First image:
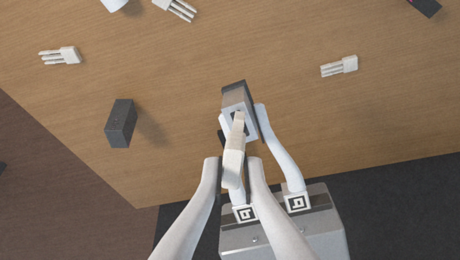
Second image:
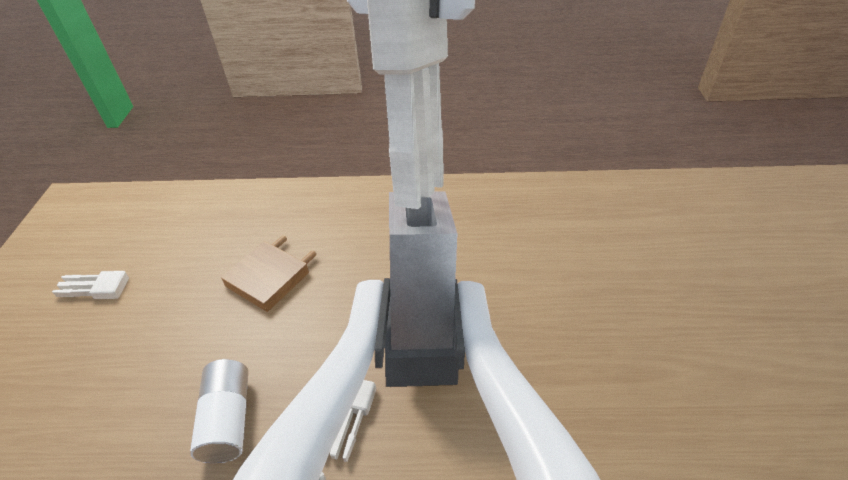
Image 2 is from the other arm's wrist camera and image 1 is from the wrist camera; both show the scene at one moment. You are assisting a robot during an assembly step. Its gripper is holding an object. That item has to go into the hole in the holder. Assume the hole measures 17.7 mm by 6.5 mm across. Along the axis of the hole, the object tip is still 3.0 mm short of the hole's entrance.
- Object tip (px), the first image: [239, 123]
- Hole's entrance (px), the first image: [240, 124]
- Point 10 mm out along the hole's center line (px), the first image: [240, 132]
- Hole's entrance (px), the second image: [420, 210]
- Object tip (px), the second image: [420, 195]
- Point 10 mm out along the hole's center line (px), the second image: [420, 168]
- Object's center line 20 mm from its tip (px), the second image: [415, 106]
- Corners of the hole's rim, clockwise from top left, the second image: [404, 197], [431, 196], [437, 226], [407, 226]
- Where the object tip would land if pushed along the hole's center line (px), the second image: [420, 207]
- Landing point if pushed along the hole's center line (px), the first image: [239, 121]
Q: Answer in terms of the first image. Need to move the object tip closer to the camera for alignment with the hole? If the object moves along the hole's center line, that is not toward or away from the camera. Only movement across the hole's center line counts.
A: No
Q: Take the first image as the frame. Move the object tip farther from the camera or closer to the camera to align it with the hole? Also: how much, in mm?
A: 1.9 mm farther
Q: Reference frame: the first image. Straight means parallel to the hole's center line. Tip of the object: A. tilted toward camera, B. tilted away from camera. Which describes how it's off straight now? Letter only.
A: A
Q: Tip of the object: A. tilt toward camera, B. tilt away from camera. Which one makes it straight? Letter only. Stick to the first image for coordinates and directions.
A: B
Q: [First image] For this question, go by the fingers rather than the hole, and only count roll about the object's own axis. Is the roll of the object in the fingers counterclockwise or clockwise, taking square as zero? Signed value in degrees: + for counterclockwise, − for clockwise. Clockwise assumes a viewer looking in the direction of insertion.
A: -6
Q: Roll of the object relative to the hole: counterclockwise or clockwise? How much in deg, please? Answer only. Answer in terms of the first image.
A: 27 degrees clockwise
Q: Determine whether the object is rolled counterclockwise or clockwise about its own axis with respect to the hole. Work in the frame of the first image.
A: Clockwise
